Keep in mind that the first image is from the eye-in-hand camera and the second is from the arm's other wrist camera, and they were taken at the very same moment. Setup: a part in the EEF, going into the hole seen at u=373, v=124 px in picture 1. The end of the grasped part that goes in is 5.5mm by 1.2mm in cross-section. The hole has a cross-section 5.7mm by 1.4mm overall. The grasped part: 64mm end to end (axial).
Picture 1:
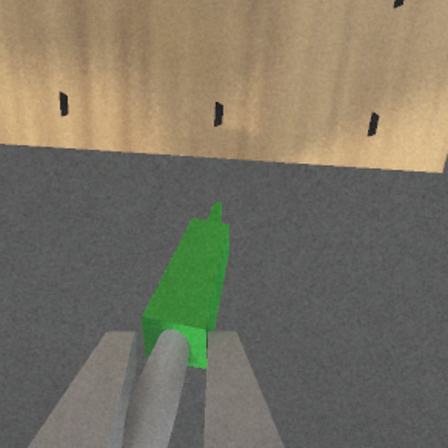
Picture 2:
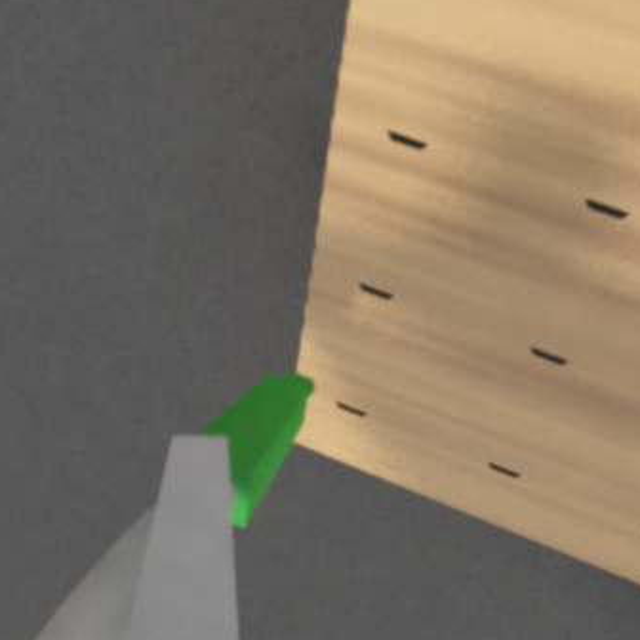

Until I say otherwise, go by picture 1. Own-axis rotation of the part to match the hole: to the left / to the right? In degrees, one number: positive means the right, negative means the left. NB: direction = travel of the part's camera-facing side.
3
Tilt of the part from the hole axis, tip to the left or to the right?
Right
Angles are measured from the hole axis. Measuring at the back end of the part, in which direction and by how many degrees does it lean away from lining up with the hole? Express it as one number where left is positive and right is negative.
+11°
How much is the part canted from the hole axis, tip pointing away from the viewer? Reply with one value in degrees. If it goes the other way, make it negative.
-1
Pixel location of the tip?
(219, 207)
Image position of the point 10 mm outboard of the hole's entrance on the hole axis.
(378, 163)
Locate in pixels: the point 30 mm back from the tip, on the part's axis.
(166, 367)
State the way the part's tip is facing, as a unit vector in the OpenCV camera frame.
[0.24, -0.64, 0.73]
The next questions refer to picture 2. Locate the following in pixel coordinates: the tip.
(304, 377)
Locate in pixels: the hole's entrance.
(351, 409)
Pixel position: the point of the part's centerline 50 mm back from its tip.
(103, 619)
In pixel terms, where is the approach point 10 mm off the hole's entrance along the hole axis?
(327, 452)
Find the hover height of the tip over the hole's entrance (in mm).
19.6 mm
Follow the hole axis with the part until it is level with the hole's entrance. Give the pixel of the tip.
(356, 291)
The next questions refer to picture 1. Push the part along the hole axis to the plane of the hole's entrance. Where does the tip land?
(224, 127)
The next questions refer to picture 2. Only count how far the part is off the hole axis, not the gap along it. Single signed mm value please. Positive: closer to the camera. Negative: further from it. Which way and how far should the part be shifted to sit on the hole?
-24.6
